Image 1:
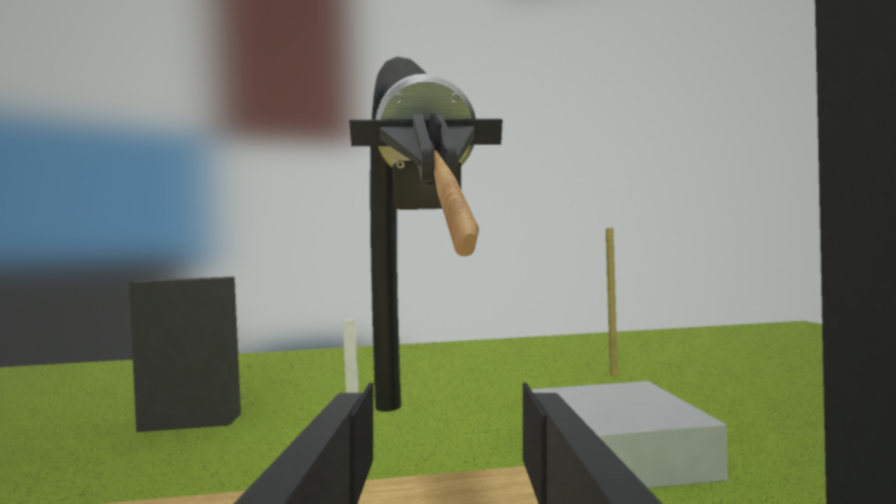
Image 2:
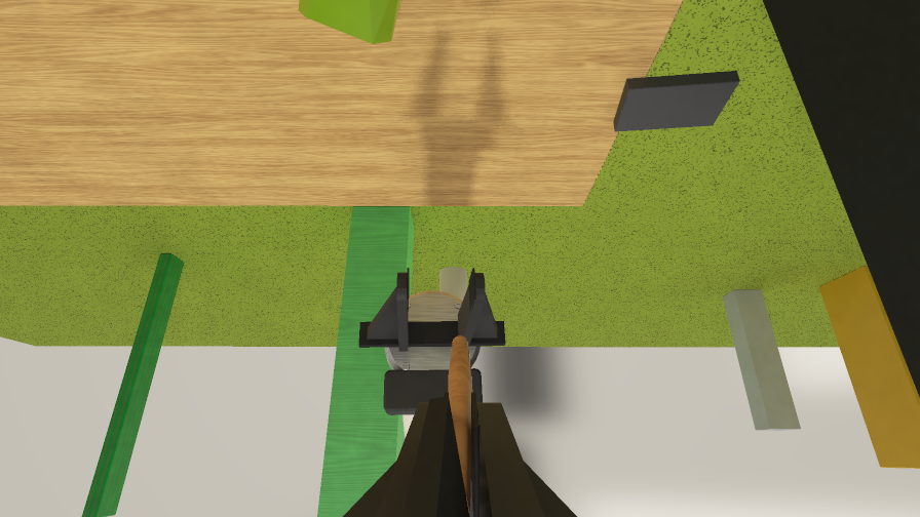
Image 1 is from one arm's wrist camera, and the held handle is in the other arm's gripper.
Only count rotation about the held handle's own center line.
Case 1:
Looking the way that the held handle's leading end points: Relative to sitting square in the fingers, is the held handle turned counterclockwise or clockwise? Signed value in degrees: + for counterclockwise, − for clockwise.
10
